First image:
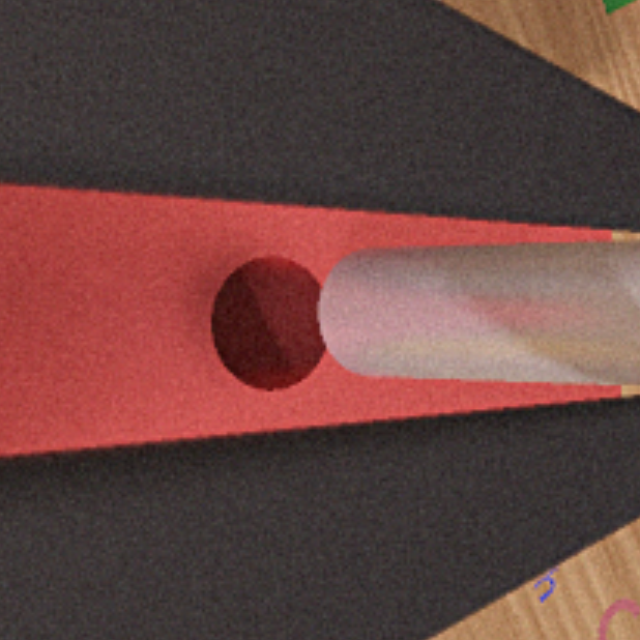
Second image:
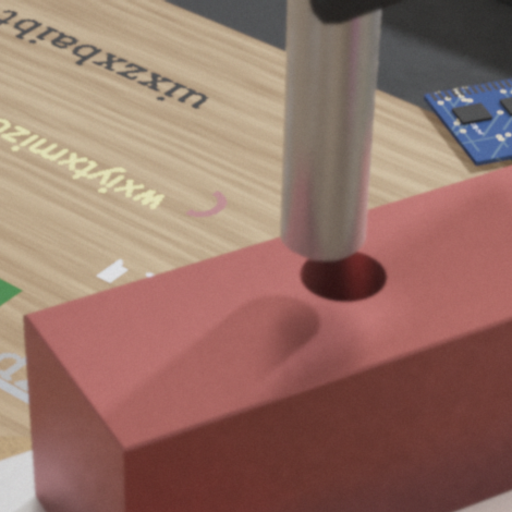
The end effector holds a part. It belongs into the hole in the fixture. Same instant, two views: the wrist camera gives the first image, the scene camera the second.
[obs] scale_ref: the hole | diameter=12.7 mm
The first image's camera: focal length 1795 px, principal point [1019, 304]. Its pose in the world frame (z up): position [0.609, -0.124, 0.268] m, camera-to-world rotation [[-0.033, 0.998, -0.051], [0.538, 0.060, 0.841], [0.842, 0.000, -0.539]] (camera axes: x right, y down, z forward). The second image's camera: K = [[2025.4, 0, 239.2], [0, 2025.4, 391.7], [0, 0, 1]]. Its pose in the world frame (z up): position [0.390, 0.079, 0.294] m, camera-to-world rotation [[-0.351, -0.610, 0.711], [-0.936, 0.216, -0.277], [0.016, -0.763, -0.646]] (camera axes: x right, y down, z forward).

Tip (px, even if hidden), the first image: [367, 311]
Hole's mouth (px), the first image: [272, 323]
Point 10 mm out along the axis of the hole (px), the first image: [340, 324]
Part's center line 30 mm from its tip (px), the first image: [595, 312]
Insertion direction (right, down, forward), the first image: [-0.84, 0.00, 0.54]
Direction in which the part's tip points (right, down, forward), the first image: [-0.84, 0.00, 0.54]
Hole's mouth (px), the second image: [343, 275]
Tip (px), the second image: [322, 240]
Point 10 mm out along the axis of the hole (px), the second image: [346, 219]
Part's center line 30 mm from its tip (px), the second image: [332, 55]
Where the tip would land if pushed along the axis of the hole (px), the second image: [320, 286]
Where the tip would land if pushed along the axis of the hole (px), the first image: [312, 311]
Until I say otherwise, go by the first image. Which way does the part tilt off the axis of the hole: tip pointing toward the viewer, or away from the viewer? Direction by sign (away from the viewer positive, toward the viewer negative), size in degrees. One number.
0
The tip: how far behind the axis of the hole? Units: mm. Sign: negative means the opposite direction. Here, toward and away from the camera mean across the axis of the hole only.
+4.3
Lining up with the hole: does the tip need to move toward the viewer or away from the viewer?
Toward
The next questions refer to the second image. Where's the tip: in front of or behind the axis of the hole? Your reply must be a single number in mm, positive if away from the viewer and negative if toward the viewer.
-3.0
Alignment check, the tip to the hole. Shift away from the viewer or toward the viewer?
Away
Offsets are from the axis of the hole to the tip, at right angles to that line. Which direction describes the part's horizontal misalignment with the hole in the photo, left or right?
Left
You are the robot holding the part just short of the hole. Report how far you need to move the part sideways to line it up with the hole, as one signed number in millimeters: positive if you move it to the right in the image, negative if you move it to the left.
+3.3 mm
